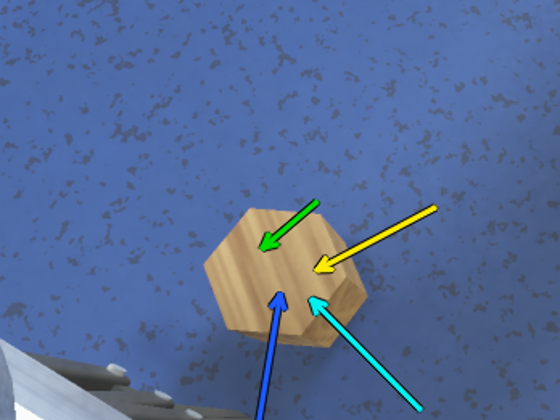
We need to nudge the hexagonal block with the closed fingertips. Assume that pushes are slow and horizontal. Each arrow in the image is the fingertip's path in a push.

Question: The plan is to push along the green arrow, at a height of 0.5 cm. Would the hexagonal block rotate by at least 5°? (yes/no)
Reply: yes
